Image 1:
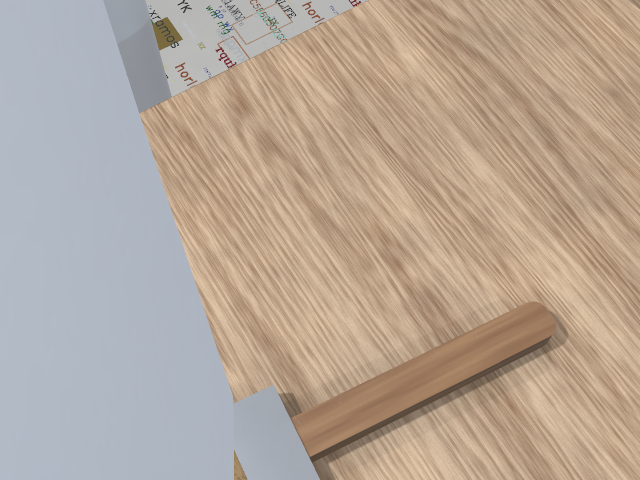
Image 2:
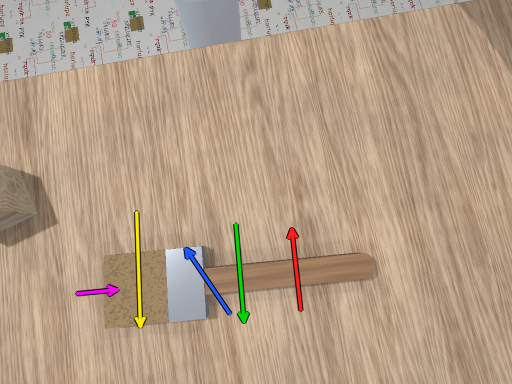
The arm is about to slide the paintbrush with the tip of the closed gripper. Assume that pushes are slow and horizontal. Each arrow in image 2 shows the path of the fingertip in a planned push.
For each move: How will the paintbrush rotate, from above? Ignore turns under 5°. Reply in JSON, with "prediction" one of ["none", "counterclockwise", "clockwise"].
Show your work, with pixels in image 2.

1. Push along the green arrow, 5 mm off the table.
Center of mass: (210, 280)
Path: (235, 224) to (244, 321)
Looking along the push, its line passes 22 mm left of the center of mass.
Pushing on the left turns it clockwise.
Answer: {"prediction": "clockwise"}
